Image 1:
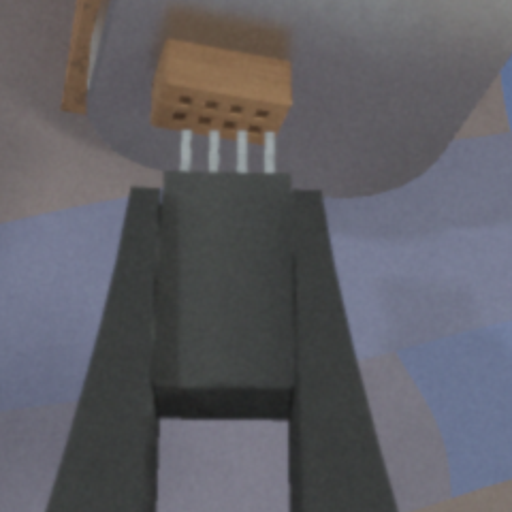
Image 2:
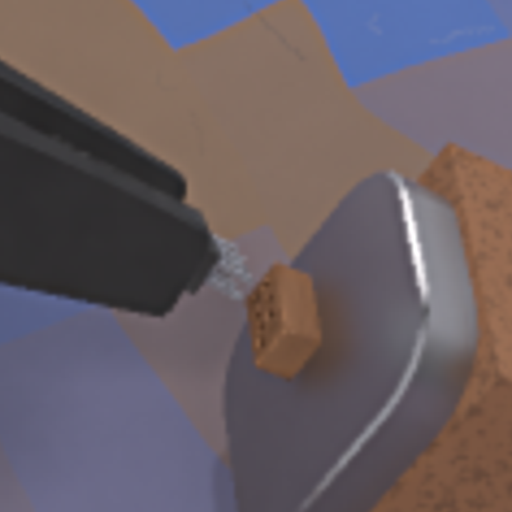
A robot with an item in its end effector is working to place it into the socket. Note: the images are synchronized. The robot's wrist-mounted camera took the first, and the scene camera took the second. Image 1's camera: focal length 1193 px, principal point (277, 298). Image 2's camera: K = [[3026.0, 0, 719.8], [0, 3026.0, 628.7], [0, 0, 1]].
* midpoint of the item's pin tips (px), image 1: (228, 143)
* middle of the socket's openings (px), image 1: (220, 116)
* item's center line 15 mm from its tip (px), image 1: (225, 275)
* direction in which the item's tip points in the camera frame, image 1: [-0.01, -0.83, 0.55]
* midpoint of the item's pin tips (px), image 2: (238, 273)
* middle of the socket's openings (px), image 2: (264, 313)
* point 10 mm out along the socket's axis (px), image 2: (194, 285)
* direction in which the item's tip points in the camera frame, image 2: [0.73, 0.35, 0.59]
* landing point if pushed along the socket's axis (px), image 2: (281, 291)
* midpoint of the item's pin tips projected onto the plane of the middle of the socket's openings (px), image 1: (228, 91)
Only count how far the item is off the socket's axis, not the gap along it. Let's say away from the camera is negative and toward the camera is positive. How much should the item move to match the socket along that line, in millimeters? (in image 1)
-3.9 mm
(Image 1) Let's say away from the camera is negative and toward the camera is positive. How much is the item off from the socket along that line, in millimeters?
+3.9 mm
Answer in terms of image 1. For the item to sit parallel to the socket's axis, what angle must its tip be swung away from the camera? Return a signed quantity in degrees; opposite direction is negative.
-4.1
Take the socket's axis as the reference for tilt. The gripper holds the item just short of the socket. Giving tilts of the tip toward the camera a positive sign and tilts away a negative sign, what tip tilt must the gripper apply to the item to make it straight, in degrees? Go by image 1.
+4.1°
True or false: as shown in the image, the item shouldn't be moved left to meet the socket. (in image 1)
False
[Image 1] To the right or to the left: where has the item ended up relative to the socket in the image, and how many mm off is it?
To the right, 0.8 mm
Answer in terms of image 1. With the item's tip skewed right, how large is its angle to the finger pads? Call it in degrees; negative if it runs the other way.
0.4
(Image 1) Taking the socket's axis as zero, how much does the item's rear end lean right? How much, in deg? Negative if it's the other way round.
-0.4
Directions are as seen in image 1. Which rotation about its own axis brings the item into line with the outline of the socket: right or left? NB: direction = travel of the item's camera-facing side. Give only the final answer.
right
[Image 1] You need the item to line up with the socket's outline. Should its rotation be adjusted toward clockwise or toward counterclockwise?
It should be adjusted toward clockwise.
